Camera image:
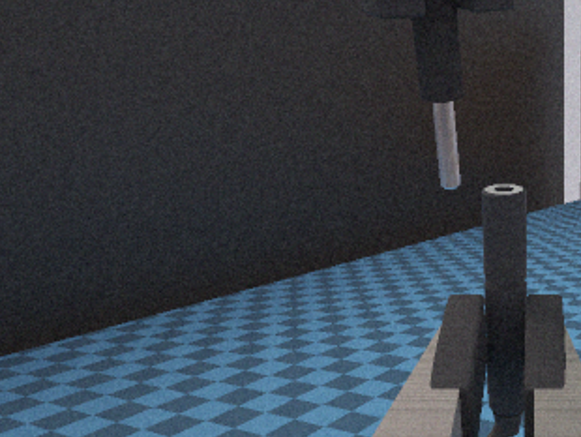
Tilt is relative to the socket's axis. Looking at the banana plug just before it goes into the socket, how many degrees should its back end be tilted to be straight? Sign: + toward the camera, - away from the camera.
-5°
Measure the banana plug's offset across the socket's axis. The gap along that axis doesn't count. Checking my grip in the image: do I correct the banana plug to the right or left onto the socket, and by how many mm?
Right, 10.7 mm
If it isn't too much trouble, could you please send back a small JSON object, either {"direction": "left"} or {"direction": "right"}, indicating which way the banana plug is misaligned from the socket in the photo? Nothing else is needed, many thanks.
{"direction": "left"}
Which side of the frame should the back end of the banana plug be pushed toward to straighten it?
Right
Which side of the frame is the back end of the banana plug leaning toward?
Left
